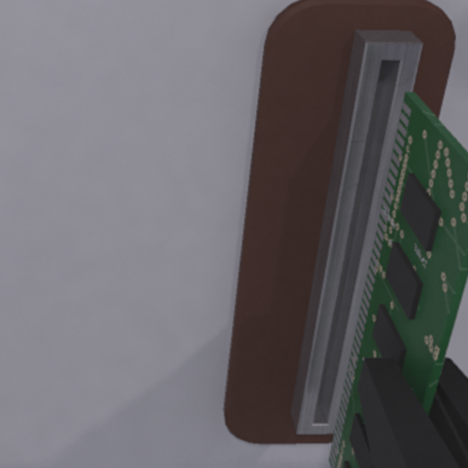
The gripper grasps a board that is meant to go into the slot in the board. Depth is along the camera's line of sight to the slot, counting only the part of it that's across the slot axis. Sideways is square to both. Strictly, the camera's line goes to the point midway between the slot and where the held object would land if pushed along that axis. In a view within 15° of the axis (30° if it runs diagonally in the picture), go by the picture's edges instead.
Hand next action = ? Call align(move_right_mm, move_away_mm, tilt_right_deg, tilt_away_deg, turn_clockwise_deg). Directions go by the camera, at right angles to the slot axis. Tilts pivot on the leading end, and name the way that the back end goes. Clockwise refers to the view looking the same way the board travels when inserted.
align(0.4, -0.6, 0, 0, 0)
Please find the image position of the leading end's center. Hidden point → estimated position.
(365, 300)
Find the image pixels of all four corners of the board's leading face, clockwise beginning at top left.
(402, 103), (411, 103), (336, 451), (329, 452)
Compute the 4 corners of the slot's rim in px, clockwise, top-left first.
(381, 63), (400, 64), (328, 423), (313, 423)
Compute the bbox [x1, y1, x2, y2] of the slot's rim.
[313, 63, 400, 423]
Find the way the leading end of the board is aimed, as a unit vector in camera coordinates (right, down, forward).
[-0.03, -0.45, 0.89]
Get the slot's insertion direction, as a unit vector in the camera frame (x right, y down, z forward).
[-0.03, -0.45, 0.89]
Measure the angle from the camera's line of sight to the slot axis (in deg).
41°
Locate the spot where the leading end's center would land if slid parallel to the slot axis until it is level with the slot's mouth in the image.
(350, 269)
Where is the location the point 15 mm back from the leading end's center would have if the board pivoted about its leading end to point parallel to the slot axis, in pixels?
(390, 354)
